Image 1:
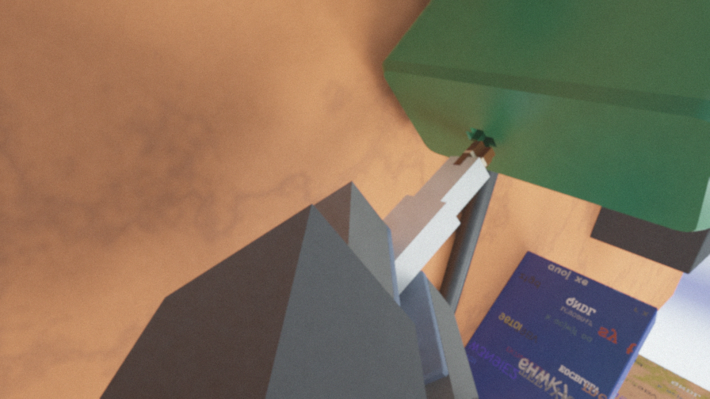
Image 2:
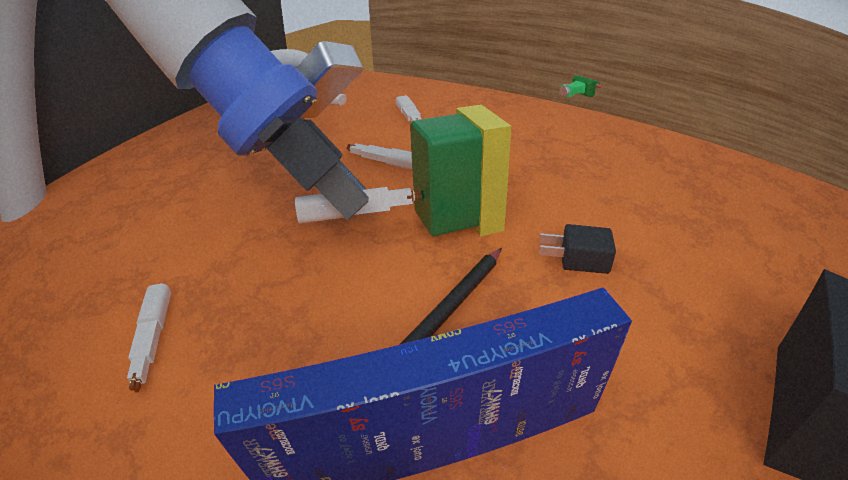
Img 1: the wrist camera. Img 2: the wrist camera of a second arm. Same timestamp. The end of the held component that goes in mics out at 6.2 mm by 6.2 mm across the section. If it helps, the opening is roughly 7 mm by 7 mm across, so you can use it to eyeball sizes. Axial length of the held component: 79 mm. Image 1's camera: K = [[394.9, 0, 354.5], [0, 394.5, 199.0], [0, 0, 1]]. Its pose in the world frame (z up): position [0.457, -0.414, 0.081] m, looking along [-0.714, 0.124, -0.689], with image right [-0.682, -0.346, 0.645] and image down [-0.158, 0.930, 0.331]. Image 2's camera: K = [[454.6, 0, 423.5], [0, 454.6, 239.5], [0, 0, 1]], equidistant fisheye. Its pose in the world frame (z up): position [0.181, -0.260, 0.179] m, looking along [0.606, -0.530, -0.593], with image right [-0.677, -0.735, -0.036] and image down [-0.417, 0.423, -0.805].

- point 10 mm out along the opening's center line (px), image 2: (407, 198)
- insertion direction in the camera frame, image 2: [0.94, -0.23, 0.25]
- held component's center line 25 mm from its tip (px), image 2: (381, 199)
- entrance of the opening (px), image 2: (422, 195)
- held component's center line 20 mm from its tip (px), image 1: (432, 207)

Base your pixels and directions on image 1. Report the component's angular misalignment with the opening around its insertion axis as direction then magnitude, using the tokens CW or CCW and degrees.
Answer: CCW 17

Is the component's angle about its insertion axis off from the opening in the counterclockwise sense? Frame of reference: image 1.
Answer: Yes.
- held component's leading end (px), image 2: (420, 194)
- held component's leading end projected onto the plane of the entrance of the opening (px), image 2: (423, 194)
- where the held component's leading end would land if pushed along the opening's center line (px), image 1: (488, 144)
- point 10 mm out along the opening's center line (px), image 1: (458, 171)

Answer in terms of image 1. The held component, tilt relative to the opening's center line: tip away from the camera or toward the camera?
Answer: away

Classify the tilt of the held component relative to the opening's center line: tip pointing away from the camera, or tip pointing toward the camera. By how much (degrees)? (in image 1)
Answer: 9 degrees away

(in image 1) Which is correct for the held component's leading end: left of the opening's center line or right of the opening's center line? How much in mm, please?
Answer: 2.1 mm right
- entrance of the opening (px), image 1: (480, 139)
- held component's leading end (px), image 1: (483, 150)

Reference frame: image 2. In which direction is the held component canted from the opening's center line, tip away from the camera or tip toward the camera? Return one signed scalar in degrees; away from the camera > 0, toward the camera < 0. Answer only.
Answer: -9

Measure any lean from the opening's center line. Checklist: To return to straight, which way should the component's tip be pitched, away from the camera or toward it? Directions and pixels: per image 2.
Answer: The tip should be pitched 9° away from the camera.
